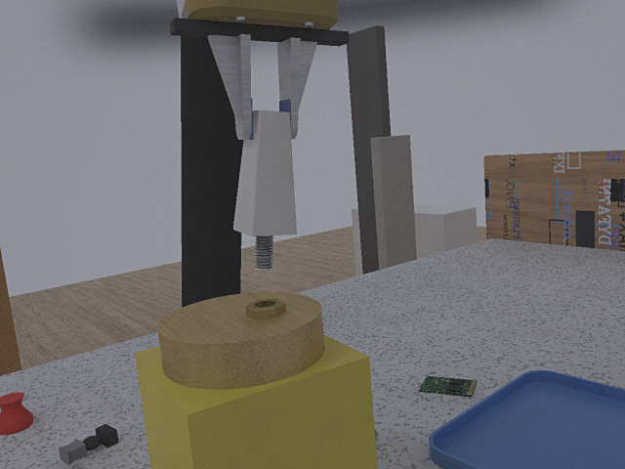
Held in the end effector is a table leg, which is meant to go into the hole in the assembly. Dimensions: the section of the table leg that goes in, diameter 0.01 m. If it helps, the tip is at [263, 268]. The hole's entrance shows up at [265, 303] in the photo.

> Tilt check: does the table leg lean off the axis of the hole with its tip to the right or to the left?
Left
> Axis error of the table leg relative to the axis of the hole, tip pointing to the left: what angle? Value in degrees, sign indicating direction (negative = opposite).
7
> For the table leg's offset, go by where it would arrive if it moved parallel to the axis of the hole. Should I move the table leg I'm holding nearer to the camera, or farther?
I should move it nearer.
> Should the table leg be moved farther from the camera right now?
No
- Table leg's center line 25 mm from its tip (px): [264, 221]
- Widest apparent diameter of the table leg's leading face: 18 px
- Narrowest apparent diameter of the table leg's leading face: 4 px
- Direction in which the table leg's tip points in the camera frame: [-0.04, 0.99, 0.14]
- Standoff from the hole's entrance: 18 mm
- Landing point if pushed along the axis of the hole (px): [266, 301]
